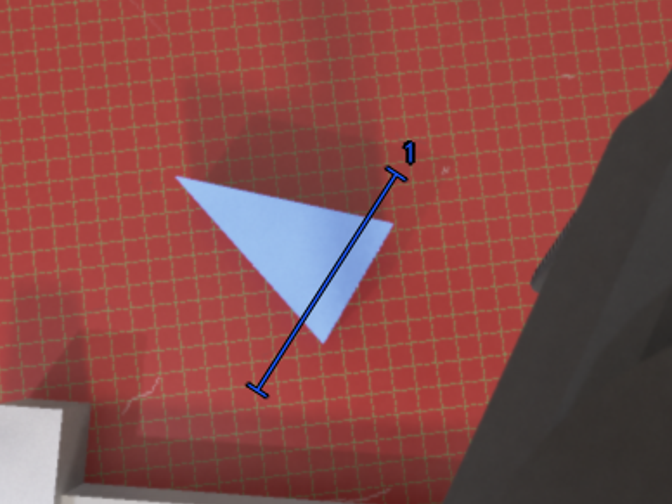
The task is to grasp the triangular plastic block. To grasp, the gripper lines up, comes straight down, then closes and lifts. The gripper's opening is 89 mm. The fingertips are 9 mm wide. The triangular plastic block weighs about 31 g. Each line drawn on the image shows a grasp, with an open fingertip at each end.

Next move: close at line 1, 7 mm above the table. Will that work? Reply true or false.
true
